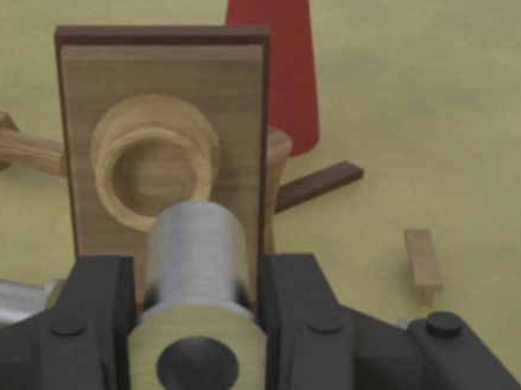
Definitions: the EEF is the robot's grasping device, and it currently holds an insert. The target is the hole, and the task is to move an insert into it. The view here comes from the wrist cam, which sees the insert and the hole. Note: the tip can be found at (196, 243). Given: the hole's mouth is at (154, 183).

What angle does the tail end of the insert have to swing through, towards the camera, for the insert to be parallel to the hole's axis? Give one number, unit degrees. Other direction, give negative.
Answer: 0.0
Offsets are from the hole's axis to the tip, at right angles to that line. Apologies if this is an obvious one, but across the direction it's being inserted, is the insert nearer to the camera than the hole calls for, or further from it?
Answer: nearer
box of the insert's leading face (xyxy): [147, 200, 245, 284]
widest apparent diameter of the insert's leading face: 98 px
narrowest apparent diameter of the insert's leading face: 84 px
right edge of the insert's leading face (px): (245, 245)
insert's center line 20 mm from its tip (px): (197, 314)
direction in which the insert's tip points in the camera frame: [-0.04, -0.59, 0.81]
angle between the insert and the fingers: 5.1°
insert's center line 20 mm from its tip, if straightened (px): (197, 314)
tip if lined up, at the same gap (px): (148, 293)
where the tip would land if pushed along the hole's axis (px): (195, 138)
